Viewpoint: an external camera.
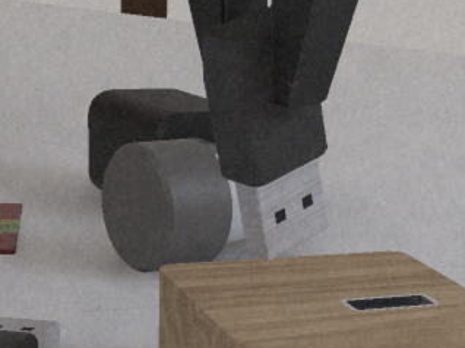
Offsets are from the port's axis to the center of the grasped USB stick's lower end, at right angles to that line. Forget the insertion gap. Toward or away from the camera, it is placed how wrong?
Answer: Too much toward the camera
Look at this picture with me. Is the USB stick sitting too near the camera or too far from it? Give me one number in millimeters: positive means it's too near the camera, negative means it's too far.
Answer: +6 mm
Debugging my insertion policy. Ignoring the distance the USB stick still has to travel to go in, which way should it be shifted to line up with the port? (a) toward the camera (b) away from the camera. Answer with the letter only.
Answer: b
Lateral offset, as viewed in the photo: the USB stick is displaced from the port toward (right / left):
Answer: Left
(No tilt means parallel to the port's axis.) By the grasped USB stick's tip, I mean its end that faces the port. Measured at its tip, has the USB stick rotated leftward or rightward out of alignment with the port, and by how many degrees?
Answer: Rightward, 9°
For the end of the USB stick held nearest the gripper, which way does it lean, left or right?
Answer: left
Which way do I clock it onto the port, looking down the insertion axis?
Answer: Clockwise
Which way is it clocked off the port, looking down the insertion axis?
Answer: Counterclockwise
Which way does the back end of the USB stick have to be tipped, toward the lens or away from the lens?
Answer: Away from the lens
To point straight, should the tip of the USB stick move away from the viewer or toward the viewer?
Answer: toward
